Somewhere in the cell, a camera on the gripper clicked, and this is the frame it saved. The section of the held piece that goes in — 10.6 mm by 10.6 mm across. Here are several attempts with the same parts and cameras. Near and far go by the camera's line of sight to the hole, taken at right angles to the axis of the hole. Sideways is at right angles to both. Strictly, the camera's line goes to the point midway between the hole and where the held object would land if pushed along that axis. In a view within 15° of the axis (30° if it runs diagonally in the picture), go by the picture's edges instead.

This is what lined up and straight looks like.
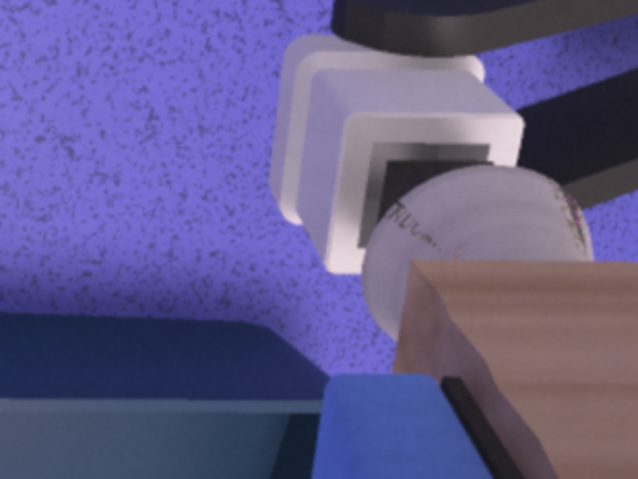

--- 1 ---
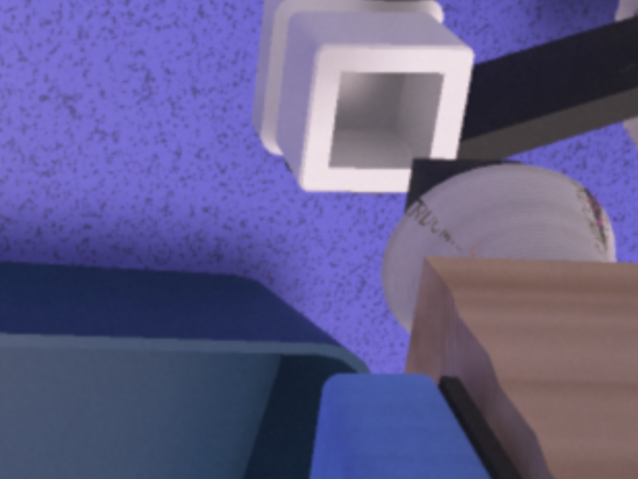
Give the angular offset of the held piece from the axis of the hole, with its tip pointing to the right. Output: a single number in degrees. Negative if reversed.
2.9

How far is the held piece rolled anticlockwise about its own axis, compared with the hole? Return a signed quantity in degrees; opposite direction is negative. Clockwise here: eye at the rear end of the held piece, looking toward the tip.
0.0

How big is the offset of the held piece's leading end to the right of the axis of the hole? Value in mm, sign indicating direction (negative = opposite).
1.2

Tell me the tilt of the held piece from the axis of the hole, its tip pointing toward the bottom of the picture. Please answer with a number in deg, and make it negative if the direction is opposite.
-0.2

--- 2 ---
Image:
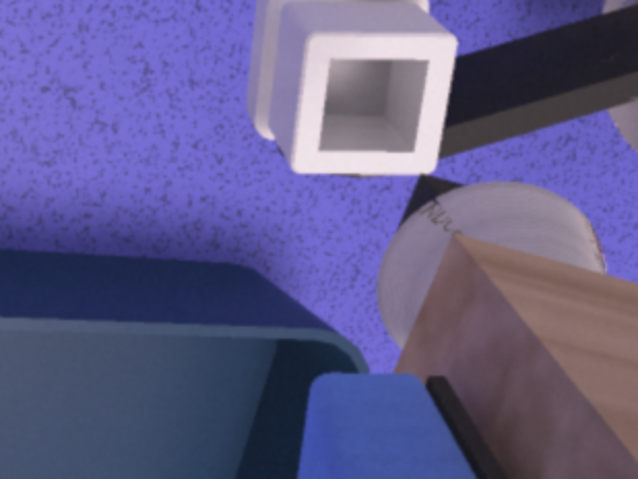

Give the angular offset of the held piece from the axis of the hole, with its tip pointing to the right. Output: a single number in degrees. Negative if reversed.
2.6

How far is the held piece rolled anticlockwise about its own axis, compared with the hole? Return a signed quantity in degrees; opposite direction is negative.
-14.2

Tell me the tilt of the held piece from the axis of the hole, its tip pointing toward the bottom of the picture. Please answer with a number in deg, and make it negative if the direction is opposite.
3.8

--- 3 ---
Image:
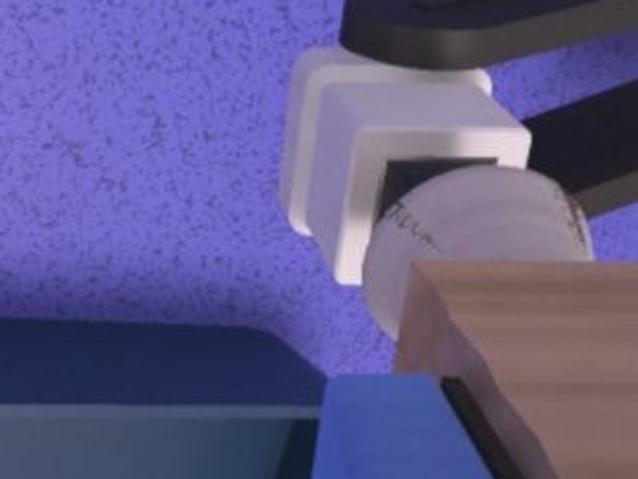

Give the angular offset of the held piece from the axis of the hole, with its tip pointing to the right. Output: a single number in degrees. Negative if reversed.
0.0

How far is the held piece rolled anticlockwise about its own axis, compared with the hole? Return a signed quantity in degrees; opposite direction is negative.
0.1

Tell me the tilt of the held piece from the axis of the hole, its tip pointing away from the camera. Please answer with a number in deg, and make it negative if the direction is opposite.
0.0

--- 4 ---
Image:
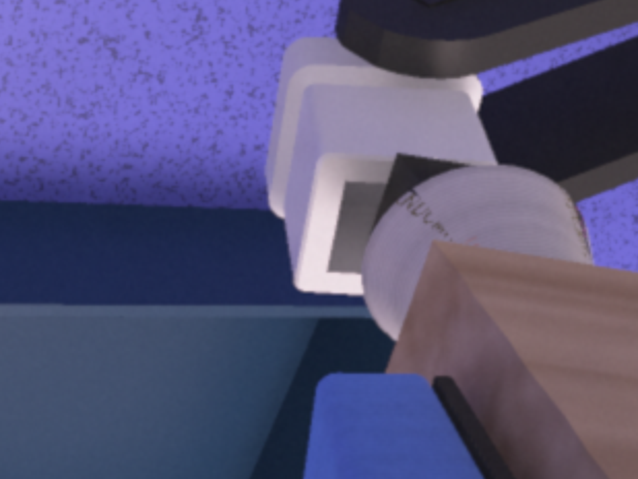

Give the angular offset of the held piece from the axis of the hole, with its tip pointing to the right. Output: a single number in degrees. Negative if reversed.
-9.7

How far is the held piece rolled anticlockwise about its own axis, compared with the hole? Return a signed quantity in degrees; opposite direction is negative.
-9.1

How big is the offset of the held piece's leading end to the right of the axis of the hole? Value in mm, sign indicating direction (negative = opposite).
4.1

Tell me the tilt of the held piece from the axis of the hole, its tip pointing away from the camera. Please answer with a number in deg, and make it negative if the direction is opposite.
8.5
